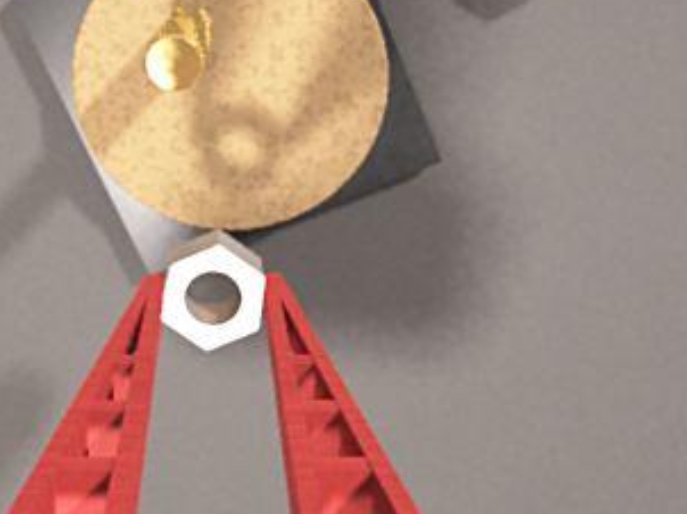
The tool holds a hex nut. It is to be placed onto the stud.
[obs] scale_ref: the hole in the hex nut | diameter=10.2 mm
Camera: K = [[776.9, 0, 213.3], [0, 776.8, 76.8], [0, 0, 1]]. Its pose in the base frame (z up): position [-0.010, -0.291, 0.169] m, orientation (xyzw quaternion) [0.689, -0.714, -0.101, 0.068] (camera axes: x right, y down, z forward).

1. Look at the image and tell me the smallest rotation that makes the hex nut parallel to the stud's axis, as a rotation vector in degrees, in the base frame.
[-3, -4, 0]
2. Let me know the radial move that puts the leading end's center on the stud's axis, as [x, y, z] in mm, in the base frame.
[39.0, 4.9, 0.0]
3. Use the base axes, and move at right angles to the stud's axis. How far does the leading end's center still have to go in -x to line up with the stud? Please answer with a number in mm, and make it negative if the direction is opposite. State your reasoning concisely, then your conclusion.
Move right ≈ -13.2 mm, along [-0.22, -0.98, 0.00]
Move away from the camera ≈ -37.0 mm, along [-0.98, 0.22, 0.00]
x: -13.2 × -0.22 + -37.0 × -0.98 = 39.2 mm
Answer: -39.2
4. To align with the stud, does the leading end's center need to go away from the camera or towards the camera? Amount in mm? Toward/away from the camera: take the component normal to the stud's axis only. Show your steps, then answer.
Leading end at (213, 277), stud at (174, 63)
Gap along the axis ≈ 0.8 mm
Pushed straight on, it lands at (213, 274)
Its miss has a component of 200.6 px away from the camera
Scale that way ≈ 5.42 px/mm
Offset = 200.6 / 5.42 = 37.0 mm
Answer: 37.0 mm towards
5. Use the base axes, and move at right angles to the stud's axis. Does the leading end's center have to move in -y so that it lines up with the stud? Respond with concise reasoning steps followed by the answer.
Move right ≈ -13.2 mm, along [-0.22, -0.98, 0.00]
Move away from the camera ≈ -37.0 mm, along [-0.98, 0.22, 0.00]
y: -13.2 × -0.98 + -37.0 × 0.22 = 4.8 mm
Answer: No
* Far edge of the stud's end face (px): (169, 90)
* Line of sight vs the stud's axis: 14°
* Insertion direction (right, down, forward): [0.04, -0.24, 0.97]
